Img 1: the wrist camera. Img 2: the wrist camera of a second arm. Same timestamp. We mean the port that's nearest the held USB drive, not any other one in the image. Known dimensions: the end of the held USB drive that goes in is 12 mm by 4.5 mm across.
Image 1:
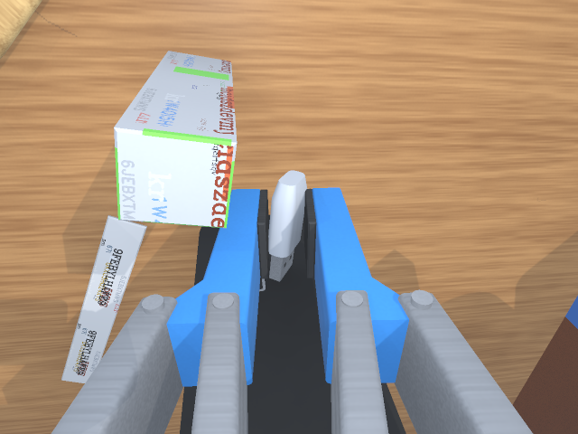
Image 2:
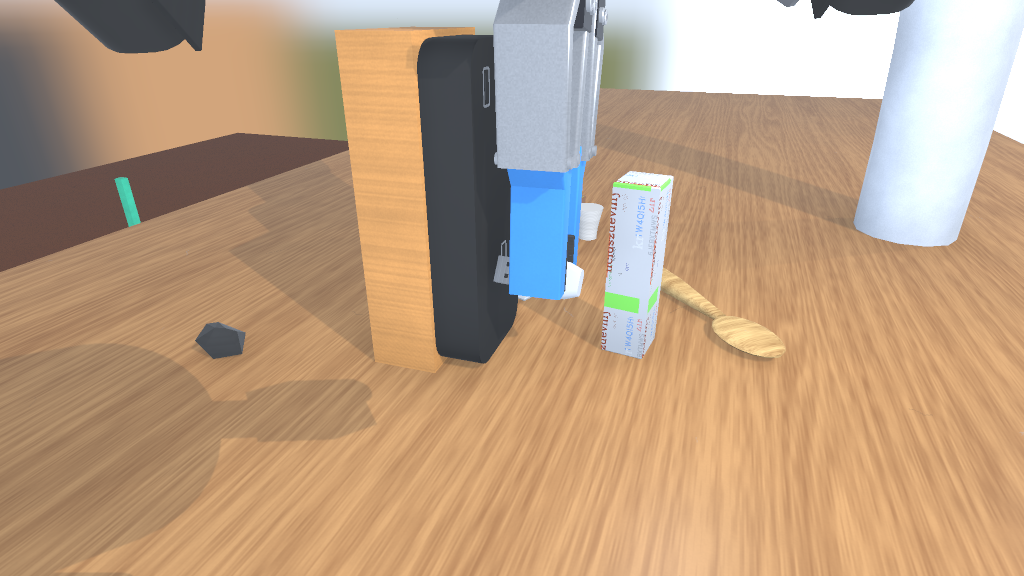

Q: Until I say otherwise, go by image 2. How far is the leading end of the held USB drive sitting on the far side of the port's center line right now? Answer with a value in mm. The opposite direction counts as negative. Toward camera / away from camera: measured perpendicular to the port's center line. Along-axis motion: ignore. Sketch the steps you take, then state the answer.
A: Image 2: tip at [497, 268], port at [503, 256]
Image 1: tip at [280, 271], port at [254, 277]
Let g be the gap along the axis, d the offset away from image 2's camera, and s the offset downward in image 2
s ≈ 6.1 mm
In image 2 it looks -2.1 mm out along the axis: 0.95 g + 0.31 d = -2.1
In image 1 it looks 10.0 mm across the axis (right is positive): -0.93 d + 0.36 s = 10.0
Solving: g = 0.5 mm, d = -8.4 mm
=> -8.4

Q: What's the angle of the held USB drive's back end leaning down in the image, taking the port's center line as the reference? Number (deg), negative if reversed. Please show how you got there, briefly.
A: Tip at [497, 268]
30 mm back along its center line: [560, 279]
If it were straight, that would be at [561, 277]
The difference has a component of 2.4 px down in the image
At about 2.29 px/mm, that's 2.4 / 2.29 = 1.0 mm
Its back end leans asin(1.0 / 30) = 2° that way, so its tip points up in the image
=> +2

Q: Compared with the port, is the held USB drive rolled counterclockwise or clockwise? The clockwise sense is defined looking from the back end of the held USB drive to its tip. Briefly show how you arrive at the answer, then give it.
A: Across its tip, its midline runs from [494, 281] to [500, 256]
Matched to the port, that would run from [497, 280] to [497, 256]
So it's rolled about 31° clockwise
=> clockwise

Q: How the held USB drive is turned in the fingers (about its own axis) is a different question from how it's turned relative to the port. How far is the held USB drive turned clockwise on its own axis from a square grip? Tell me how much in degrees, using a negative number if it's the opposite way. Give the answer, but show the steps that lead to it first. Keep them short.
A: Across its tip, its midline runs from [494, 281] to [500, 256]
Square in the fingers, that would run from [496, 281] to [498, 256]
So it's rolled about 24° clockwise
=> +24

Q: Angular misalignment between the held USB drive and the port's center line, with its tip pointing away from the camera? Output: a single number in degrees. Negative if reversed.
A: +4

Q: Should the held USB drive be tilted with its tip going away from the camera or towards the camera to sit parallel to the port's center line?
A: towards

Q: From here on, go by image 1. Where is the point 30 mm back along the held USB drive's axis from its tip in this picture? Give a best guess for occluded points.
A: [289, 202]

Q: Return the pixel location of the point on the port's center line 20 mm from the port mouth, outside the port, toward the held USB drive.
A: [253, 233]

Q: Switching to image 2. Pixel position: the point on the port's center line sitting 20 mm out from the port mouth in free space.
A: [545, 261]

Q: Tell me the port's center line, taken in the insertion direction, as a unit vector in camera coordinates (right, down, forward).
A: [-0.95, -0.13, 0.28]

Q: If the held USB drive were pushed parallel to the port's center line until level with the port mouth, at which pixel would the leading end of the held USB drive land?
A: [496, 268]

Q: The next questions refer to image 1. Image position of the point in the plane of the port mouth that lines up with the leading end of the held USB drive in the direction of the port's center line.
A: [280, 272]
